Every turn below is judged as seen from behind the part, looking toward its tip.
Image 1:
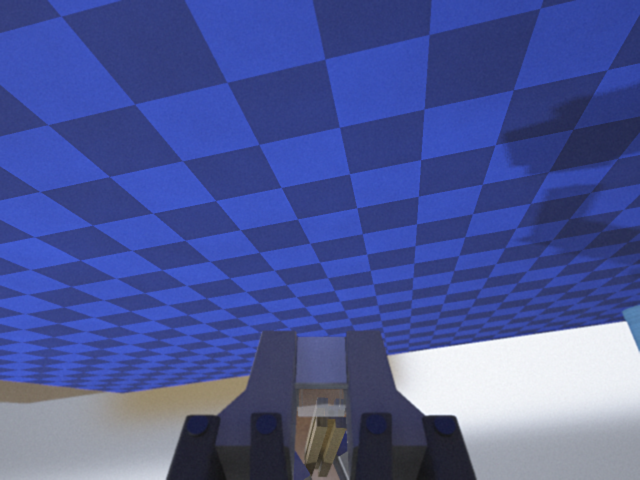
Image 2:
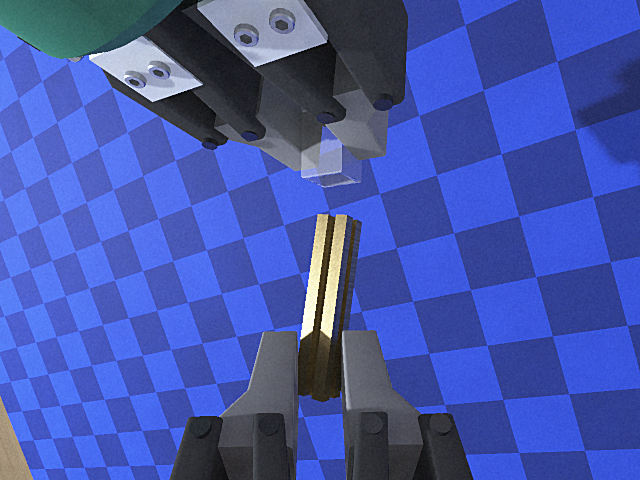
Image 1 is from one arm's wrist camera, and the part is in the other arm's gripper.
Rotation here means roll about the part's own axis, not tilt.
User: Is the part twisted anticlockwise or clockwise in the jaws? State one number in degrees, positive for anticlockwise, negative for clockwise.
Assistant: 31

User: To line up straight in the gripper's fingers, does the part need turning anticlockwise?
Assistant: no

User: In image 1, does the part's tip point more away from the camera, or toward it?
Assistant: toward
